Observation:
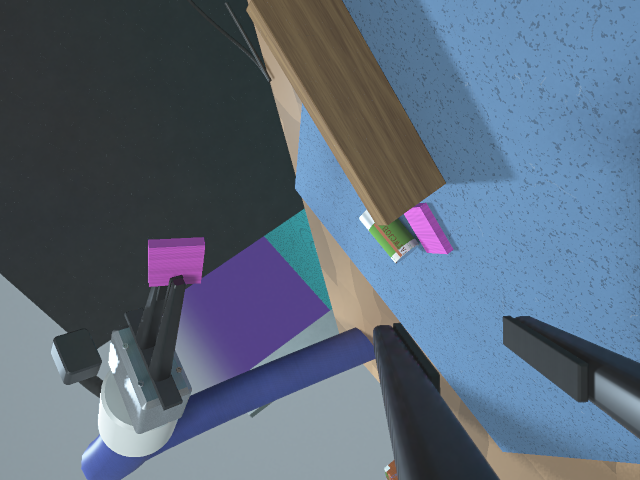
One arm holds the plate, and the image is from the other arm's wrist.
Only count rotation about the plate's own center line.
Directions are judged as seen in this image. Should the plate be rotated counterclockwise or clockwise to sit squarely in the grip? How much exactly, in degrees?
16.9° counterclockwise
